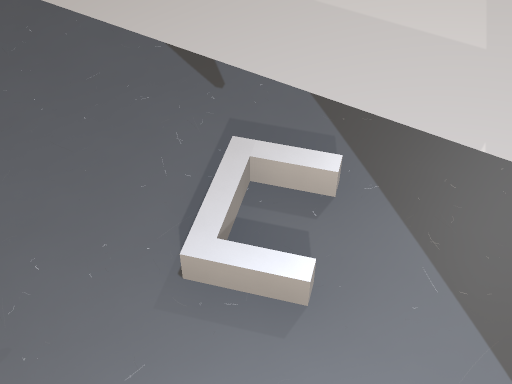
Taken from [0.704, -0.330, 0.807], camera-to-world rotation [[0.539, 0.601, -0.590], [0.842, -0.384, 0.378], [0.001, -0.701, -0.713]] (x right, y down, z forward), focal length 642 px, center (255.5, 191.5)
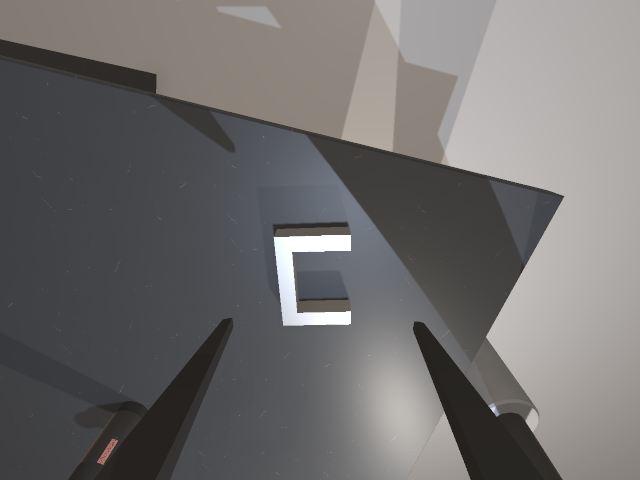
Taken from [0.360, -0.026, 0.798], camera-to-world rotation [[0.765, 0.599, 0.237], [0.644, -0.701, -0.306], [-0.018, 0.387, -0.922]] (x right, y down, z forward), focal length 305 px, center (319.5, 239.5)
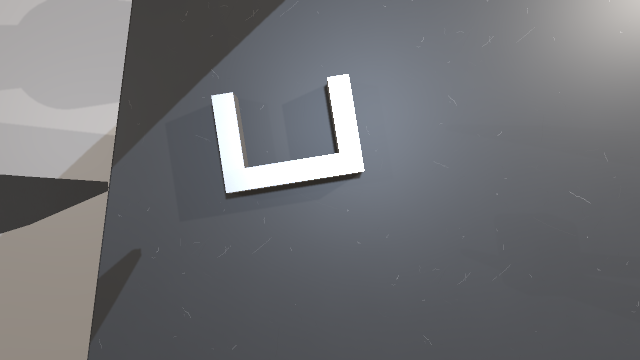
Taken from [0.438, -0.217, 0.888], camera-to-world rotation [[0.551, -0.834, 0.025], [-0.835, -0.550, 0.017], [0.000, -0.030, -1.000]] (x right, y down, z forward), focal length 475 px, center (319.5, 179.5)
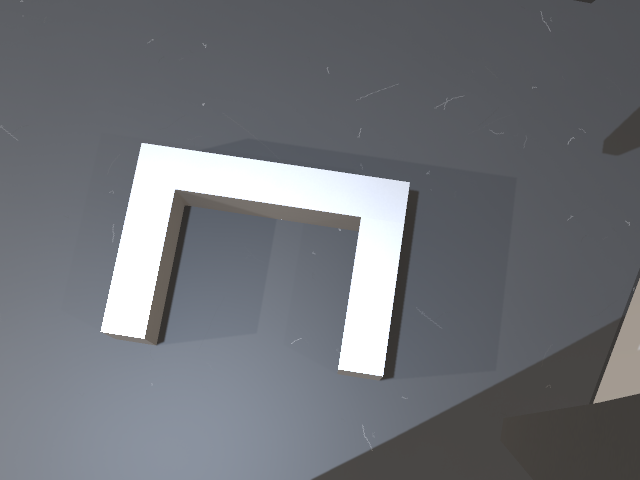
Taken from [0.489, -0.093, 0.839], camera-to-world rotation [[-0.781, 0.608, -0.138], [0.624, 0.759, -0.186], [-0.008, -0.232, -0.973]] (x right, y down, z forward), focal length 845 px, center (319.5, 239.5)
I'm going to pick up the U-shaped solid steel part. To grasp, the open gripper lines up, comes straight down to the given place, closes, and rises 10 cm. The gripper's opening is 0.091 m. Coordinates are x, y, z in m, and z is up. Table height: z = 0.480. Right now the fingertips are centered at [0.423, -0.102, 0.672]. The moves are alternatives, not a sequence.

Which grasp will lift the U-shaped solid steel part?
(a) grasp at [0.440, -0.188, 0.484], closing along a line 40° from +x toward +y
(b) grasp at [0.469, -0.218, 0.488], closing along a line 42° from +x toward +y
(a)

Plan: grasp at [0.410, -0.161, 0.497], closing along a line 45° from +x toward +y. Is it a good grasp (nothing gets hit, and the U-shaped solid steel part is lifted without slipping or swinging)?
No.

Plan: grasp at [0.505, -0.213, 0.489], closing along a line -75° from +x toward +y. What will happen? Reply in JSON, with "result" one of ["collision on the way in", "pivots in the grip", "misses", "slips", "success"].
{"result": "pivots in the grip"}

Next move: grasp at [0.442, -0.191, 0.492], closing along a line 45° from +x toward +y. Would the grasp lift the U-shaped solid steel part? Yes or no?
Yes

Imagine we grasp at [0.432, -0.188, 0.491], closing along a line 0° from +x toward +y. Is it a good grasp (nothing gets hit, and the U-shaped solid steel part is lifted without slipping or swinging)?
No.

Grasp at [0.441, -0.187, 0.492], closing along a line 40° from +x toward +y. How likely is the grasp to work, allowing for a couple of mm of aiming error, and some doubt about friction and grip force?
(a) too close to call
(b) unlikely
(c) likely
c

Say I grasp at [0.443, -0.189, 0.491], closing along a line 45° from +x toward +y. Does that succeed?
Yes

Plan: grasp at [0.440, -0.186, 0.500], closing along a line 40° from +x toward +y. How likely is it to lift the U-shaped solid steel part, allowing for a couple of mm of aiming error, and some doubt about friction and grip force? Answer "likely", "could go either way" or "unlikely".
could go either way

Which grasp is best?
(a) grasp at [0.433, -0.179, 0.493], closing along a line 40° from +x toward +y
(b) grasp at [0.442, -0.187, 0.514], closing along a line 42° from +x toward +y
(a)
